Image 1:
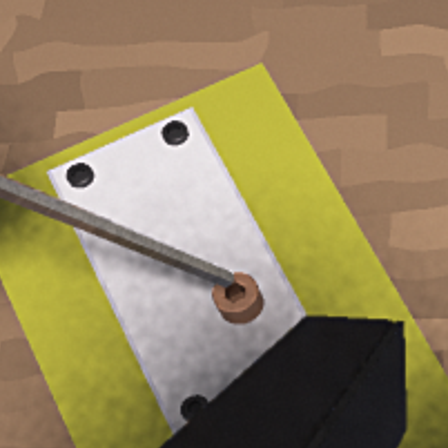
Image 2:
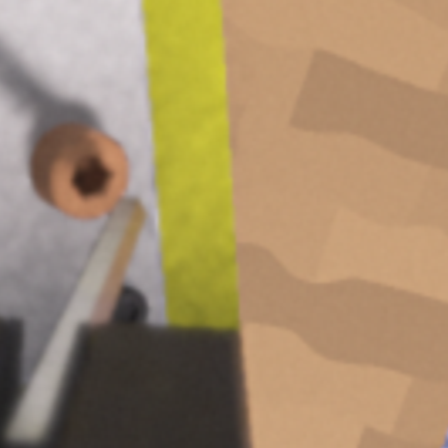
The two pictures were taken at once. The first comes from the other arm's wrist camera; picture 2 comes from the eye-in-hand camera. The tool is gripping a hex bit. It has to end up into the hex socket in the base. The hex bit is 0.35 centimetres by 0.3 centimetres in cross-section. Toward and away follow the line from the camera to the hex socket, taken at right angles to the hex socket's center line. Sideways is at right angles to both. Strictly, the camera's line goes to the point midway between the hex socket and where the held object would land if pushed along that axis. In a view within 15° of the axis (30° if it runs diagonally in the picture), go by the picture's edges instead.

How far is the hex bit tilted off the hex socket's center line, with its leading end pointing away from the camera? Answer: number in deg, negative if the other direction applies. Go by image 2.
31

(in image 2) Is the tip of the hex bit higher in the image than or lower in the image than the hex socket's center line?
Lower

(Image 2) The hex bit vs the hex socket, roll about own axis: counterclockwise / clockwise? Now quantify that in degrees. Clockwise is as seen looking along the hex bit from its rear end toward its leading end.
9° clockwise

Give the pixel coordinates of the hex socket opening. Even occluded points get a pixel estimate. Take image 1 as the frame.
[234, 290]

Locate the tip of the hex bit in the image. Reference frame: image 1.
[228, 278]

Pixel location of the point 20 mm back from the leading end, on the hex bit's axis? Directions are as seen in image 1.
[137, 241]

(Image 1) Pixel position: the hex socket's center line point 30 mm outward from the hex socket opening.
[187, 199]

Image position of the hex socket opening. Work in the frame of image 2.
[92, 177]

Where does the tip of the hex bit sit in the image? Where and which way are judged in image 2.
[128, 212]

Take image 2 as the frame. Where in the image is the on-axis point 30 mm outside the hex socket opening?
[258, 259]

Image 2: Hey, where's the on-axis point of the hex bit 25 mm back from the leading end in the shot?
[105, 267]

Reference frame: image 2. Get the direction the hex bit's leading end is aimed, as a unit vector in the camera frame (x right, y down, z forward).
[0.09, -0.29, 0.95]

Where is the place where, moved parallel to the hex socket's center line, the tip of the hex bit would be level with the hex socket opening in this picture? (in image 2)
[94, 195]

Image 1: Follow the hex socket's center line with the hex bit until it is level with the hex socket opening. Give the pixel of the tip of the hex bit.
[238, 298]
